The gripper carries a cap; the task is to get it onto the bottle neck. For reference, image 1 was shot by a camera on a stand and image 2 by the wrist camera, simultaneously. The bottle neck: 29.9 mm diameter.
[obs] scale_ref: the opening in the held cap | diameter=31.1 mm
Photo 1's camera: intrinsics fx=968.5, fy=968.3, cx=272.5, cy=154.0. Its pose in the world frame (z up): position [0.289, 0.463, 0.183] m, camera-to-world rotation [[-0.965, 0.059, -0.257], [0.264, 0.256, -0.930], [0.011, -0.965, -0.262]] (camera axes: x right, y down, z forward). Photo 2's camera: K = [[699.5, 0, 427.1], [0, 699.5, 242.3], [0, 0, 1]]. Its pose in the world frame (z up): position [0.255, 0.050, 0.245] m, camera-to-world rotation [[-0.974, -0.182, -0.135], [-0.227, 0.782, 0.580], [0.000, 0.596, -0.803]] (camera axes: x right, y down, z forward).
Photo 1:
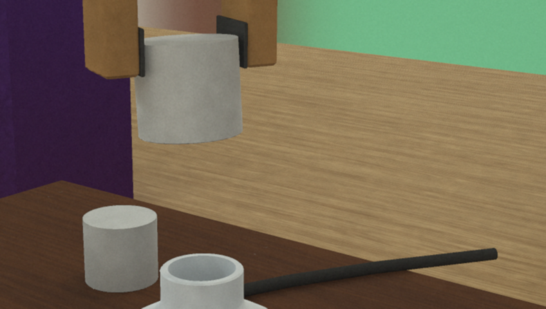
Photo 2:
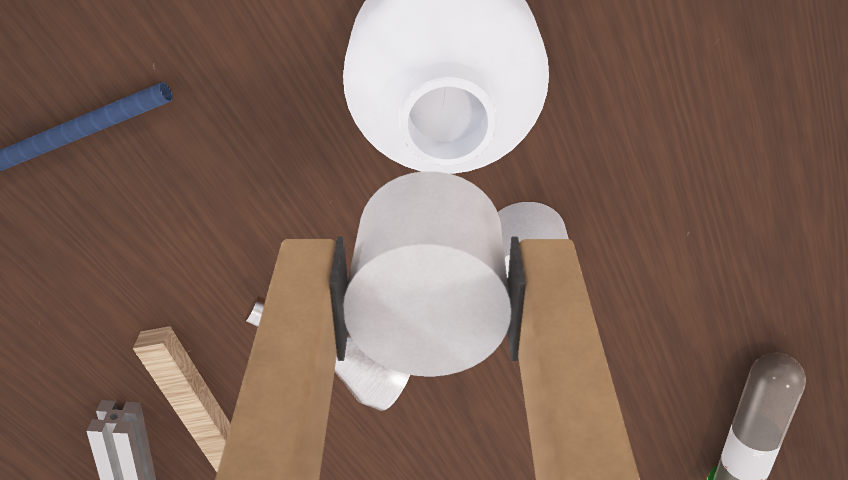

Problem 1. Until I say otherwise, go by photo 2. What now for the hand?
Swing the cap's tail end 4° further from the camera, pivoting on its leading end. Shift the cap 6 mm to the right and 4 mm nearer to the camera. Then slide it straight on.
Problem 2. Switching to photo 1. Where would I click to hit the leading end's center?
(190,133)
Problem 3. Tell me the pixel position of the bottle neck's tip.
(201,267)
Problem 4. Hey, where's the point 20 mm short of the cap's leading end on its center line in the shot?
(187,74)
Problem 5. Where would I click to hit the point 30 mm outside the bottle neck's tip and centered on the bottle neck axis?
(201,187)
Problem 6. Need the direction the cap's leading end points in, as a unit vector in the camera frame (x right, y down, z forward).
[0.04, 0.97, 0.22]
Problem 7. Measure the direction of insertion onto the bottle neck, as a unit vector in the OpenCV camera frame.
[-0.01, 0.96, 0.26]
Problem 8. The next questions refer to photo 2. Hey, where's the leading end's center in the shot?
(430,234)
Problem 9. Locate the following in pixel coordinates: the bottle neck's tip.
(447,124)
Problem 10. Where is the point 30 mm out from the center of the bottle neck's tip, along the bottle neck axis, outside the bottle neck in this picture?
(450,175)
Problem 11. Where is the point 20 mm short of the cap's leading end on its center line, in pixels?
(428,281)
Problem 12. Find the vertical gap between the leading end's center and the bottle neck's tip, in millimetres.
51
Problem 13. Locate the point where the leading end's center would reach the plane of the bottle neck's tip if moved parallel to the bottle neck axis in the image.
(429,136)
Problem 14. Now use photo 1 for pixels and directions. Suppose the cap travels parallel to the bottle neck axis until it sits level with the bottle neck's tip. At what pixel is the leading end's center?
(192,274)
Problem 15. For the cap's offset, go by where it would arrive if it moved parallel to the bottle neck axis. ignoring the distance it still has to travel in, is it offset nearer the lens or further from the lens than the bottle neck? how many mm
nearer the lens, 6 mm
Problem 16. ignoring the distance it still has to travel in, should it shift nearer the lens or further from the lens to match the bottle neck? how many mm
further from the lens, 6 mm
